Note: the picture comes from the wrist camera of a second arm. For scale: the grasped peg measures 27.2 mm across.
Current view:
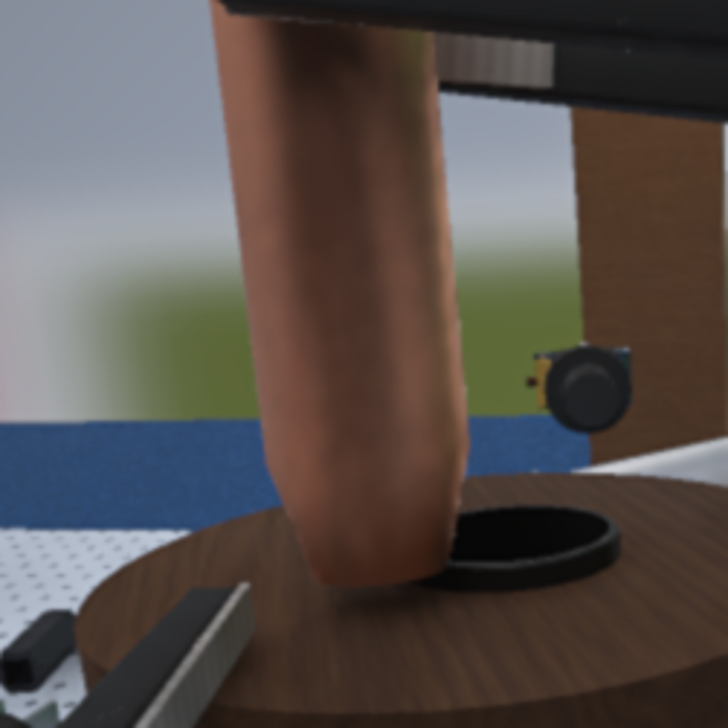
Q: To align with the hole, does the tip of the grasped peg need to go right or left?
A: Right
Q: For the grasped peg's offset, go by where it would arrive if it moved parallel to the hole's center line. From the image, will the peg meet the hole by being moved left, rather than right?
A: No
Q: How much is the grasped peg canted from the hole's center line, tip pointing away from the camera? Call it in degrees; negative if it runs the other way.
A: -5
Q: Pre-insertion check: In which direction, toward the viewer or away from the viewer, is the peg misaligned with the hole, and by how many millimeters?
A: Toward the viewer, 16.1 mm
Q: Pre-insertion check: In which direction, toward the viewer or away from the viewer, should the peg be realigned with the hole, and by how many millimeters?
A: Away from the viewer, 16.1 mm
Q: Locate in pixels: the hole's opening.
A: (508, 532)
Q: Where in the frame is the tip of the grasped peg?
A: (382, 570)
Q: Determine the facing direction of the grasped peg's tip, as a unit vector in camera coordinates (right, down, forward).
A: [0.06, 0.98, 0.19]
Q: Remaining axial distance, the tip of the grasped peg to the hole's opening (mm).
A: 0.8 mm
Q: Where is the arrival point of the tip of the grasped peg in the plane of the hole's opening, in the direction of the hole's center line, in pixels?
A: (382, 575)
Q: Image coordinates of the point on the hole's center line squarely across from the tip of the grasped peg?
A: (508, 527)
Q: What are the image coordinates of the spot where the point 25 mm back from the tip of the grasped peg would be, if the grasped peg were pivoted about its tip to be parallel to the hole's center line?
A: (362, 391)
